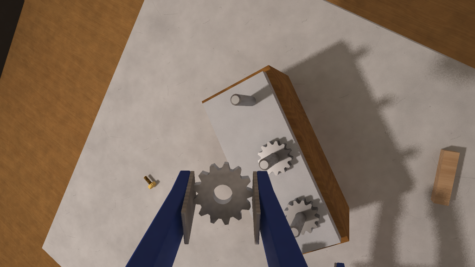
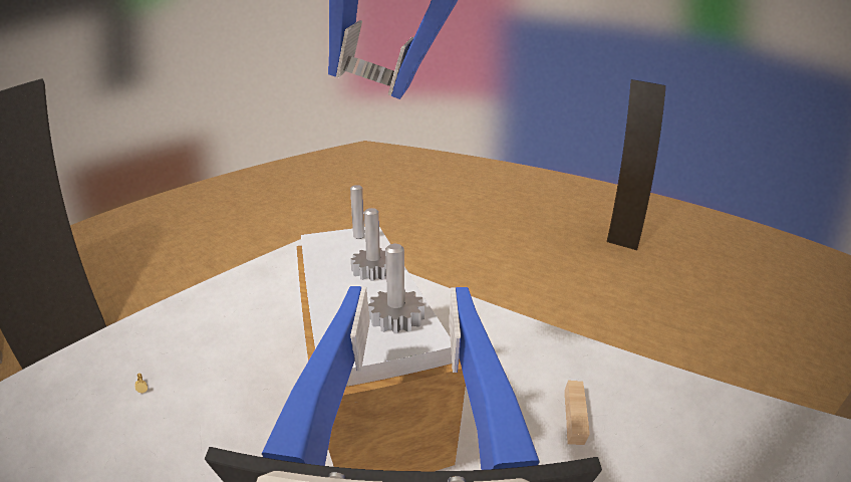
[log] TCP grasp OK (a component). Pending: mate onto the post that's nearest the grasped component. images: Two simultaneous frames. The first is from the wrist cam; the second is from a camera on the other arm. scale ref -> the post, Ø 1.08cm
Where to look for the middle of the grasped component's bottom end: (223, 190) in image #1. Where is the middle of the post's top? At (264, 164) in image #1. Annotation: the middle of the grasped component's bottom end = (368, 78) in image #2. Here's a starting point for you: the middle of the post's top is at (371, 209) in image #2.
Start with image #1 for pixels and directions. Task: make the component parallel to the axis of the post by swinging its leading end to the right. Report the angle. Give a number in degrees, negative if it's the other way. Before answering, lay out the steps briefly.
Leading end at (223, 190)
10 mm back along its center line: (222, 194)
If it were straight, that would be at (216, 195)
The difference has a component of 5.6 px to the right
At about 1.6 px/mm, that's 5.6 / 1.6 = 3.5 mm
Its back end leans asin(3.5 / 10) = 20° that way, so its leading end points to the left
Answer: 20

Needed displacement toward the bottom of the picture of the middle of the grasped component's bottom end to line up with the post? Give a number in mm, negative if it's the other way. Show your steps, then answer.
Leading end at (223, 190), post at (264, 164)
Gap along the axis ≈ 93.4 mm
Pushed straight on, it lands at (264, 164)
Its miss has a component of 0.1 px toward the top of the picture
Scale that way ≈ 1.1 px/mm
Offset = 0.1 / 1.1 = 0.1 mm
Answer: 0.1

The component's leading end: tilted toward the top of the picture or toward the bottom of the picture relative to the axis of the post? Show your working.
Leading end at (223, 190)
10 mm back along its center line: (222, 194)
If it were straight, that would be at (216, 195)
The difference has a component of 1.0 px toward the top of the picture
At about 1.7 px/mm, that's 1.0 / 1.7 = 0.6 mm
Its back end leans asin(0.6 / 10) = 3° that way, so its leading end points toward the bottom of the picture
Answer: Down
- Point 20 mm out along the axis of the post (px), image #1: (257, 168)
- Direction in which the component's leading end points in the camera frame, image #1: [0.00, -0.02, 1.00]
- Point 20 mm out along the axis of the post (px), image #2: (370, 183)
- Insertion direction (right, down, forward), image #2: [-0.01, 0.91, 0.42]
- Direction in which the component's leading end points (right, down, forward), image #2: [-0.37, 0.86, 0.37]
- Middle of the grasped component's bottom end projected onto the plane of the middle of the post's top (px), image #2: (371, 209)

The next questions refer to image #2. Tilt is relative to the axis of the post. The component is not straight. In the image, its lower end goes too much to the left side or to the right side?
left

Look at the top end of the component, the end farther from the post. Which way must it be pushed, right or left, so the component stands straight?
Left
